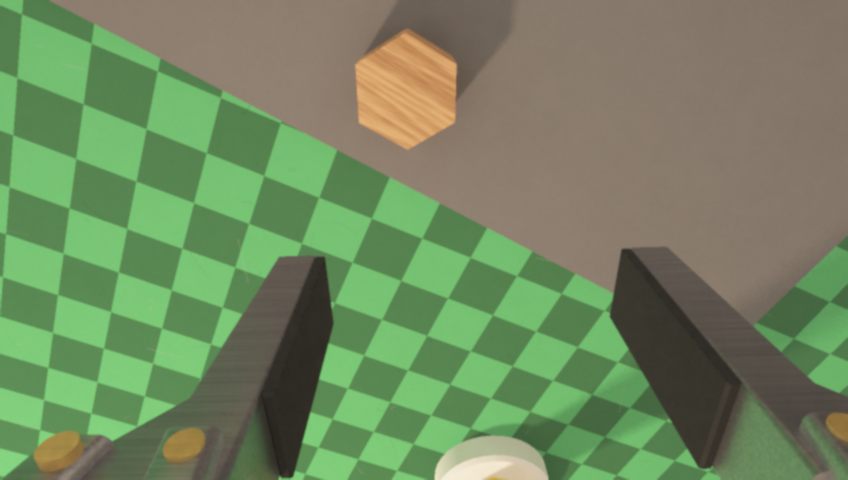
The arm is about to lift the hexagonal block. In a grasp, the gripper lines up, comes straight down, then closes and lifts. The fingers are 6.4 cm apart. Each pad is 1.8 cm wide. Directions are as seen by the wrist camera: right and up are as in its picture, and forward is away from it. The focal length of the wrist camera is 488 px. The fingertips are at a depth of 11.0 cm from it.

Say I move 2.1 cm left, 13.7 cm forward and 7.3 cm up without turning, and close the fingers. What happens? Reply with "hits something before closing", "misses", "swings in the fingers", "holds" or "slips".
holds
